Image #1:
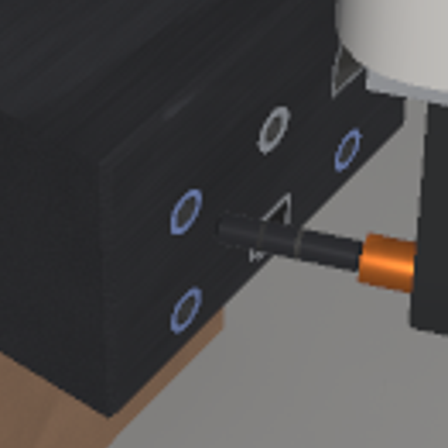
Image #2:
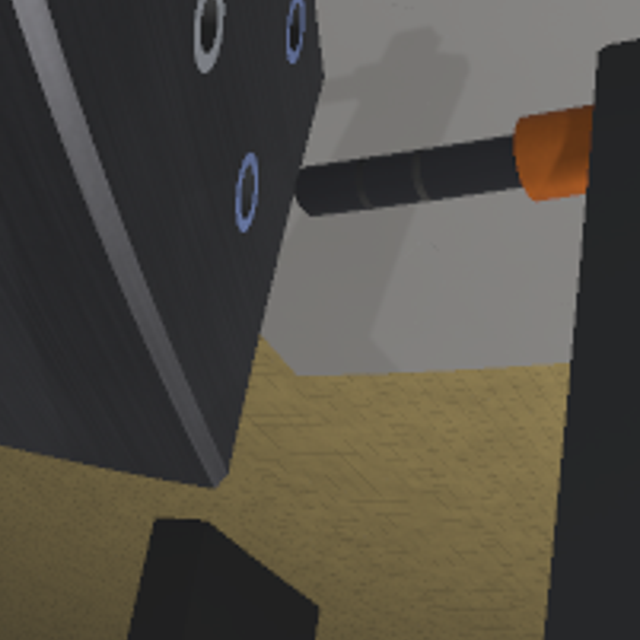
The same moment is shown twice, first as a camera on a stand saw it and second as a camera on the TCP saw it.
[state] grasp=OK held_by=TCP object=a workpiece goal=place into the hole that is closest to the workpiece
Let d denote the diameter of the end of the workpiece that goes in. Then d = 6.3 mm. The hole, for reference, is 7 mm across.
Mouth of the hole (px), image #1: [185, 212]
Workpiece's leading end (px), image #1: [217, 226]
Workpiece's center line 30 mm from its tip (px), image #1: [363, 257]
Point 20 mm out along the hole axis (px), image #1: [266, 256]
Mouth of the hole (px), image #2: [247, 191]
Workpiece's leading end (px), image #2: [302, 192]
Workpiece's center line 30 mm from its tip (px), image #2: [529, 159]
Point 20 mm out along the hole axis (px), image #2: [404, 210]
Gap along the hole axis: 7.2 mm
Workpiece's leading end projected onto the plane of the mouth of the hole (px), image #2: [246, 185]
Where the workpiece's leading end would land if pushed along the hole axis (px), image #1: [188, 211]
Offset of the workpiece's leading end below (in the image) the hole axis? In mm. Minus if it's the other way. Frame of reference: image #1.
-0.4
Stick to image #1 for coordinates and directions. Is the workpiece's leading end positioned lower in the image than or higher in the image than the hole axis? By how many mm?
Higher, 0.4 mm
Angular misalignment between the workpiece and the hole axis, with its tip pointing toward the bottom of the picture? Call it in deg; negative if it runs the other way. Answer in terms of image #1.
16.3
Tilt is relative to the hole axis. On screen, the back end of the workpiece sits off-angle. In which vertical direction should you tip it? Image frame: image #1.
Down
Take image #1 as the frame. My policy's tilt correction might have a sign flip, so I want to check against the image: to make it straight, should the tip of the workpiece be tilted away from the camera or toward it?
The tip should be tilted away from the camera.
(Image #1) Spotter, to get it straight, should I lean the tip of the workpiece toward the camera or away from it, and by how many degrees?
Away from the camera, 14.2°
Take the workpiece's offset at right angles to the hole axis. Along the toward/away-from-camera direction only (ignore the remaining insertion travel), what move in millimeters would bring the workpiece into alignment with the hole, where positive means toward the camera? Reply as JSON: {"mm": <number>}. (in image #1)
{"mm": 0.8}
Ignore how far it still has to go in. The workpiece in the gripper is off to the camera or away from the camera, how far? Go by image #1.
Away from the camera, 0.8 mm.
